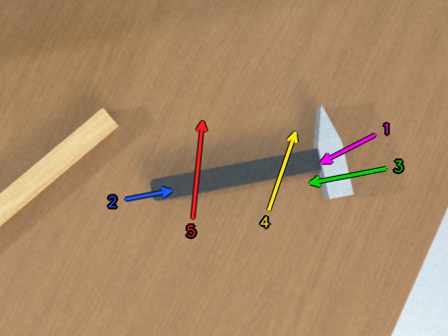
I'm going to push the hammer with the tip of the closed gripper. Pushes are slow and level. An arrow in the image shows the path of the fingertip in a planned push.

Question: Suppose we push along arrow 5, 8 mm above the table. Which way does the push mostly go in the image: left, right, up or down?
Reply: up

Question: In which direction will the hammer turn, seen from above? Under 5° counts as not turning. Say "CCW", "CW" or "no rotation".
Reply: CW
